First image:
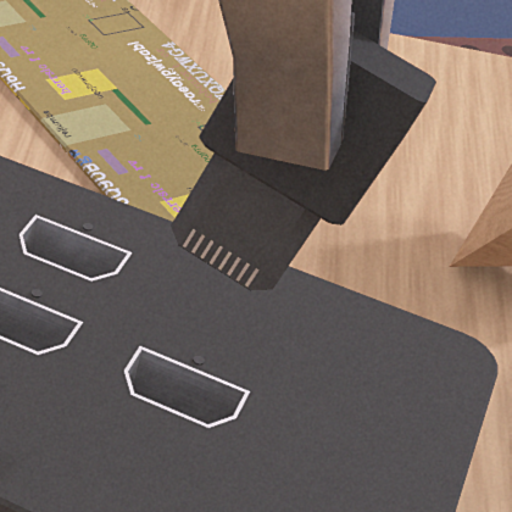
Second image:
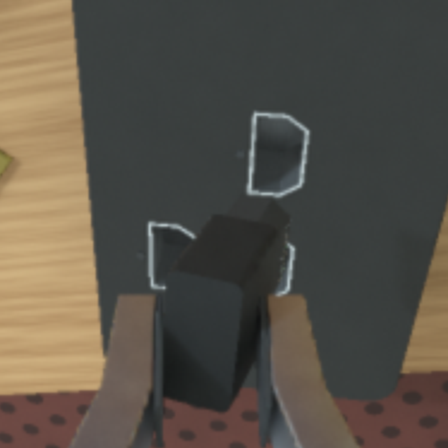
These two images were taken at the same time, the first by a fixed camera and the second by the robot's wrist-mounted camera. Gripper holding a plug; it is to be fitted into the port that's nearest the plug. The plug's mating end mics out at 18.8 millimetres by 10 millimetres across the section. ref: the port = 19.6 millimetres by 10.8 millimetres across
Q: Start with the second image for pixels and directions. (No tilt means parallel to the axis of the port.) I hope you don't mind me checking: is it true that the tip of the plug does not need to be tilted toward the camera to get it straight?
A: No
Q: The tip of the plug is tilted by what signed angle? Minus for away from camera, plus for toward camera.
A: -13°
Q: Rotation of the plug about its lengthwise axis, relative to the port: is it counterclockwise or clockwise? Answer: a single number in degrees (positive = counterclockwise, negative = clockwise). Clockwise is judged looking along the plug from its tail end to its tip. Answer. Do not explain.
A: 0
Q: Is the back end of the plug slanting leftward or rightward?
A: It slants leftward.
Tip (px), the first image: [222, 256]
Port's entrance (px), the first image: [182, 389]
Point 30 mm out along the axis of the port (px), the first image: [218, 258]
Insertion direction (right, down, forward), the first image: [-0.10, 0.74, 0.67]
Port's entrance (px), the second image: [278, 156]
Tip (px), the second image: [262, 242]
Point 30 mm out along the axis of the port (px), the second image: [267, 244]
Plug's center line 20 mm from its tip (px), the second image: [233, 288]
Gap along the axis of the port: 29.8 mm
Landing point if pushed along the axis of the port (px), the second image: [273, 155]
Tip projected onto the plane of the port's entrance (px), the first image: [185, 386]
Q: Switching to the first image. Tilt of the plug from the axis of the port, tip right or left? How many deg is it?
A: 15° left
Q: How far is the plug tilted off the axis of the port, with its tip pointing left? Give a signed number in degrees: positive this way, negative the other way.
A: 15
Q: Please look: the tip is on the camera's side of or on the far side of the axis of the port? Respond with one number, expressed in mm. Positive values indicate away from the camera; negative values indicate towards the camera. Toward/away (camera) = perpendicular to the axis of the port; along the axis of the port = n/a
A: 1.0
